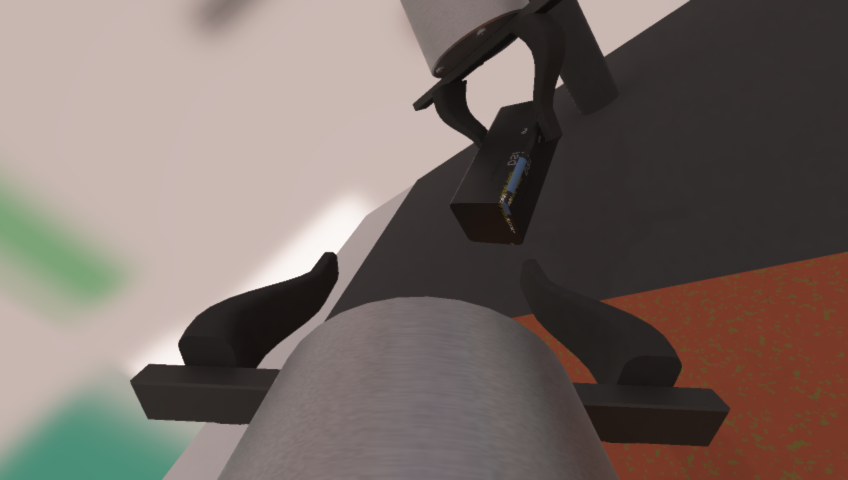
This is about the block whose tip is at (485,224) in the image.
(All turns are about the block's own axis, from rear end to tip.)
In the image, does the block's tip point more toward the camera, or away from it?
Toward

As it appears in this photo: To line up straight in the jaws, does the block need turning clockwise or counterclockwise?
Counterclockwise
